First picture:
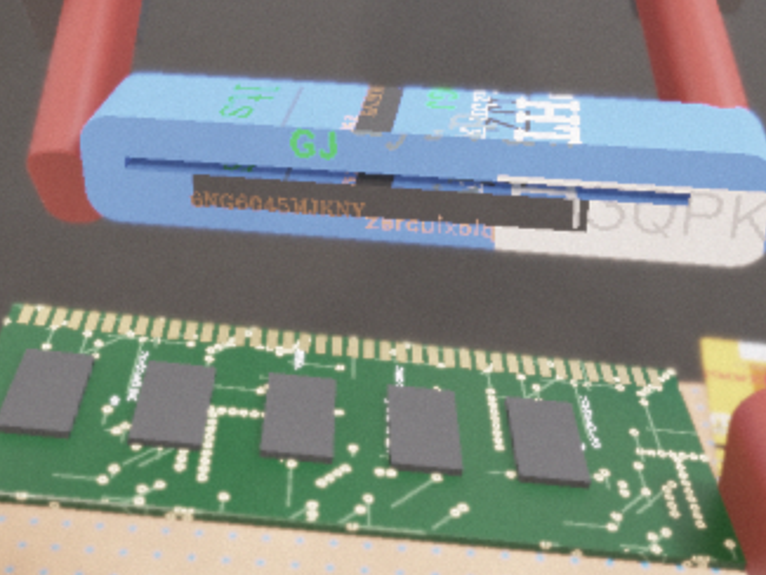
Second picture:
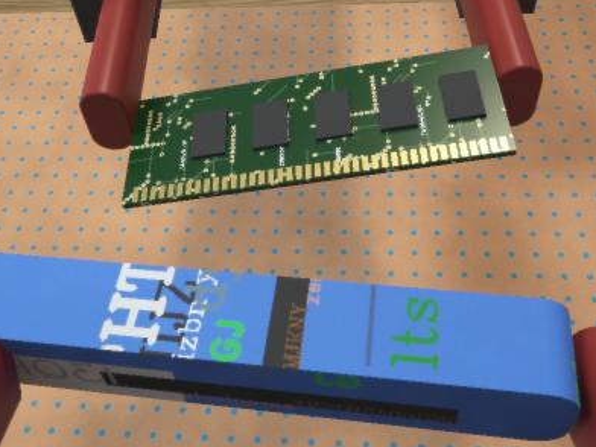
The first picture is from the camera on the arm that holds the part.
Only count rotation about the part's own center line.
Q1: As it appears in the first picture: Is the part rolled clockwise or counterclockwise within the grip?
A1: clockwise

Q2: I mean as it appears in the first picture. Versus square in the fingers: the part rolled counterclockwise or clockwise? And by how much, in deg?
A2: 8° clockwise

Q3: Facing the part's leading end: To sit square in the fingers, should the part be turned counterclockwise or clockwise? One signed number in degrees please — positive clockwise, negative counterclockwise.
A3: 8
